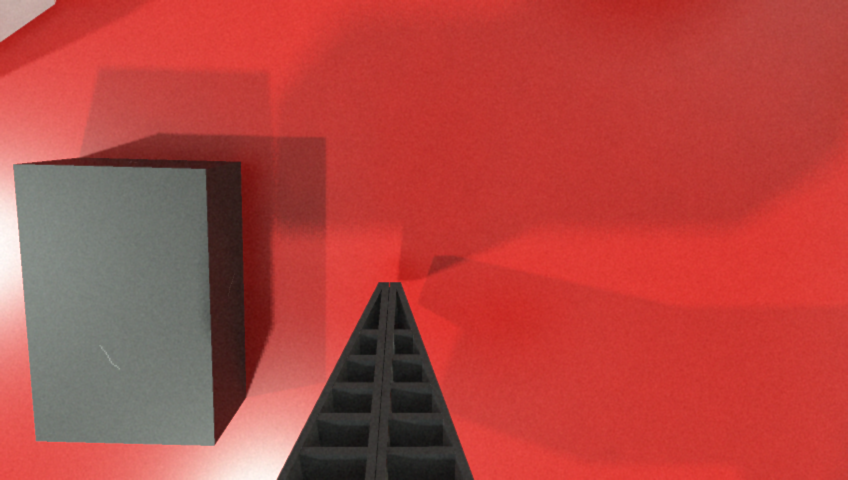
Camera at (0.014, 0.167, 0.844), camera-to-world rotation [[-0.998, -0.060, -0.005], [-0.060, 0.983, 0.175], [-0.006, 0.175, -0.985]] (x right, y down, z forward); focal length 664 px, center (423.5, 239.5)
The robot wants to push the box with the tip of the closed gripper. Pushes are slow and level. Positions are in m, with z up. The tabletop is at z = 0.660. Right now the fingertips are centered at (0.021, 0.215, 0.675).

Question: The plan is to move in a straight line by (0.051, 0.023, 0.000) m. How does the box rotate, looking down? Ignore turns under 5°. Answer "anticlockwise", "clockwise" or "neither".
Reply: clockwise
